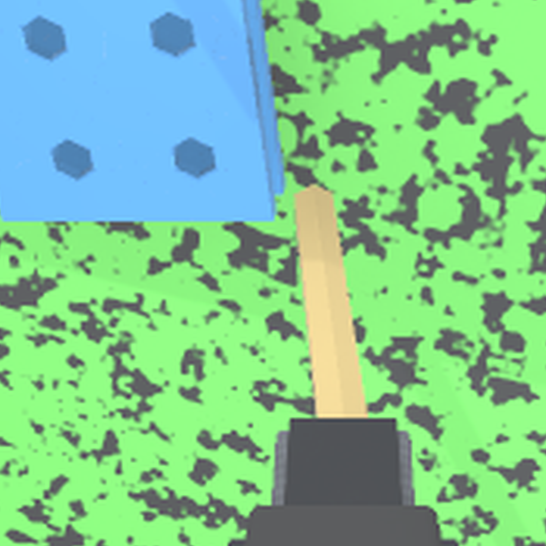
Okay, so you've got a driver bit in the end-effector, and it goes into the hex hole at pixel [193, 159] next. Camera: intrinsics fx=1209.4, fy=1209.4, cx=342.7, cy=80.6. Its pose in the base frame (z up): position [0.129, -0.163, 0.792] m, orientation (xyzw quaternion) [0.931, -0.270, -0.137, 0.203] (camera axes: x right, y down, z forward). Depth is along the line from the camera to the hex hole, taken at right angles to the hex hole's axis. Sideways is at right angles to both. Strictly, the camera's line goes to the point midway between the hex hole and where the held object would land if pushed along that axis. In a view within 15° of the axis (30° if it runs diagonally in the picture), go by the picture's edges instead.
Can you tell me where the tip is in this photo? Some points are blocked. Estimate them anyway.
[313, 201]

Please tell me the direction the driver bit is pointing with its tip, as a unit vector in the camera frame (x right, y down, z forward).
[-0.10, -0.47, 0.88]

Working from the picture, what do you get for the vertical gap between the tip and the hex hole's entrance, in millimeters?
7

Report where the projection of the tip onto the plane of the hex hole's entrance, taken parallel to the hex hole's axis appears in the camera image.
[320, 178]

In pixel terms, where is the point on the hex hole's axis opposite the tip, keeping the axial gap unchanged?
[182, 181]

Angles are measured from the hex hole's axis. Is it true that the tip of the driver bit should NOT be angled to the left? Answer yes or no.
yes

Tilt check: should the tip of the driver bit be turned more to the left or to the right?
right

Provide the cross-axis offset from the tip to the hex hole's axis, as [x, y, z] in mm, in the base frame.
[-17.0, 13.9, 0.0]

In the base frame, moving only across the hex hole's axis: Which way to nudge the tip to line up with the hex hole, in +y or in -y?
+y

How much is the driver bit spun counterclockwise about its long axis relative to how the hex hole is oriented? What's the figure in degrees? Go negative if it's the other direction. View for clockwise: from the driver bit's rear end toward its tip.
-6

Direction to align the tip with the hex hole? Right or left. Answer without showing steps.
left

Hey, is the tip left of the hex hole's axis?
no

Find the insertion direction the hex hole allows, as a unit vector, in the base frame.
[0.00, 0.00, -1.00]
